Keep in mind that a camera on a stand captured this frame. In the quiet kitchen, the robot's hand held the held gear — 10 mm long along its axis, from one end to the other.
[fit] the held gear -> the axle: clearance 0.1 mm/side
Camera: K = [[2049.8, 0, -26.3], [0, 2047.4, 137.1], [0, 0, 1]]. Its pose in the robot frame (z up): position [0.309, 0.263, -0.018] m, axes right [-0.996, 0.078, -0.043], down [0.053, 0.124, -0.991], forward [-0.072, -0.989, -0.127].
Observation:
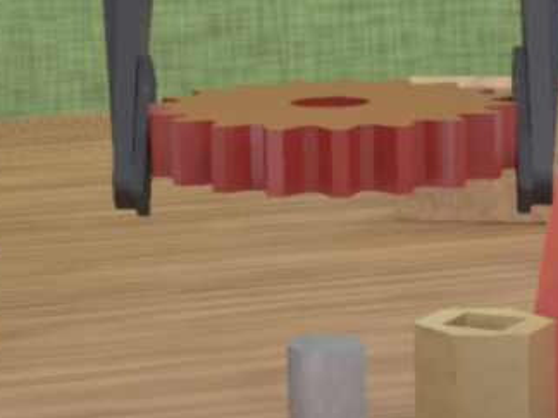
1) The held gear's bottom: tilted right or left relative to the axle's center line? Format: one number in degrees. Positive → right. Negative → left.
0

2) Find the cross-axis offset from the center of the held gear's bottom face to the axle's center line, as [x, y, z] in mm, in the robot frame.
[1.8, 0.9, 0.0]

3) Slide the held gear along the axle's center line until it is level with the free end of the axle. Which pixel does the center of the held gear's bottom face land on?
(334, 341)

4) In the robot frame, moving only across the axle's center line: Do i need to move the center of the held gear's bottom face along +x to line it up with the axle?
yes

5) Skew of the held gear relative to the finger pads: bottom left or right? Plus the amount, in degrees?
0°

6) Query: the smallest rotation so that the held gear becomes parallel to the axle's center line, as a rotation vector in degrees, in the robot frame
[1, 0, 0]

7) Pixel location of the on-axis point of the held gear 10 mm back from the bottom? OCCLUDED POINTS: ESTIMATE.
(329, 104)

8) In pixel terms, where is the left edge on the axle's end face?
(286, 343)

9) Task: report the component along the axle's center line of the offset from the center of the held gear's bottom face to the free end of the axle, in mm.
30.0 mm

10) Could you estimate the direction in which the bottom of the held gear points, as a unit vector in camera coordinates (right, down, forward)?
[0.04, 0.99, 0.15]

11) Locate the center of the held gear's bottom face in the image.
(330, 164)

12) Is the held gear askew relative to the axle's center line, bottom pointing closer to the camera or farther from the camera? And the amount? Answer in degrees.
farther, 1°

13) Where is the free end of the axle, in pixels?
(325, 342)
